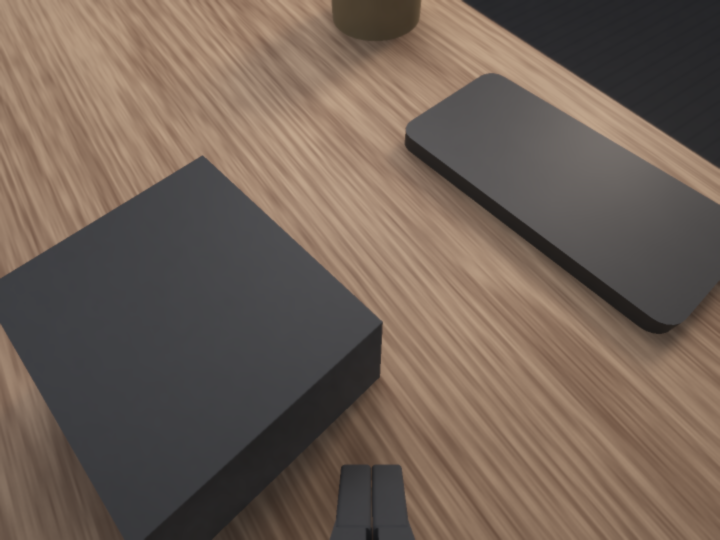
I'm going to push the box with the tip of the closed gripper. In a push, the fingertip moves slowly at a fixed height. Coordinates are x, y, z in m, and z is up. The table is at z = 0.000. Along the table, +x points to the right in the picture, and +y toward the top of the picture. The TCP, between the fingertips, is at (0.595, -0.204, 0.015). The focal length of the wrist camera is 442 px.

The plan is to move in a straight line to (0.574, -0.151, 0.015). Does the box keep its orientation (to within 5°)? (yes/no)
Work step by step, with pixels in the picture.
The push goes from (371, 482) to (316, 336).
In the picture, it goes mostly up.
The center of mass is at (204, 338). Projected to the push's height, it's at (214, 351).
The push's line passes right of the center of mass.
Pushing up, right of the center of mass, turns it counterclockwise.
Answer: no
